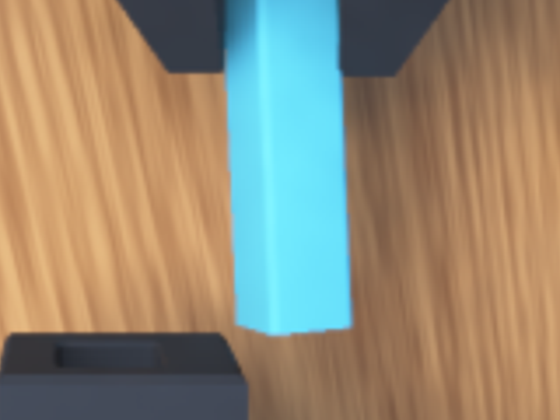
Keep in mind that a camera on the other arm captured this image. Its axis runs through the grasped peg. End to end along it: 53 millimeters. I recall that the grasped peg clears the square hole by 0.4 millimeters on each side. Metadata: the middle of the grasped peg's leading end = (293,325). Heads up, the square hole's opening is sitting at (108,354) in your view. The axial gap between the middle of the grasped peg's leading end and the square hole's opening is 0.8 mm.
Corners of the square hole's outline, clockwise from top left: (57,341), (157,341), (163,367), (56,367)
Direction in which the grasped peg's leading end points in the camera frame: [0.05, 1.00, 0.03]
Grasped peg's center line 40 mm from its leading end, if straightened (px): (298,20)
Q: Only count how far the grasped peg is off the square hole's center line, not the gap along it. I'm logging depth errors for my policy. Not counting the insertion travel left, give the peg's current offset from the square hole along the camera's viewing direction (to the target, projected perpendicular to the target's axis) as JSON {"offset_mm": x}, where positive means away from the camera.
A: {"offset_mm": 15}
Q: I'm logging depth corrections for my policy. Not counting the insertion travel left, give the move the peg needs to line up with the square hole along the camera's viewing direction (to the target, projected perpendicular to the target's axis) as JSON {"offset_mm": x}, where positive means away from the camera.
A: {"offset_mm": -15}
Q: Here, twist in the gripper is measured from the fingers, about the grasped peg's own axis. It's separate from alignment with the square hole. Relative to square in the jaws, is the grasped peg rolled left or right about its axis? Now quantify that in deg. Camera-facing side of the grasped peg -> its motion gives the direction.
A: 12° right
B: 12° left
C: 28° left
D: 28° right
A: D
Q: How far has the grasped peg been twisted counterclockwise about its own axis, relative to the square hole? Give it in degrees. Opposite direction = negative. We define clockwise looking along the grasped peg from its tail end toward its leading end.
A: 18
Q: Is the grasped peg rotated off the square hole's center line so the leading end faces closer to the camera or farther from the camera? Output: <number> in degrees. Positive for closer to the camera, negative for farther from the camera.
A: 4
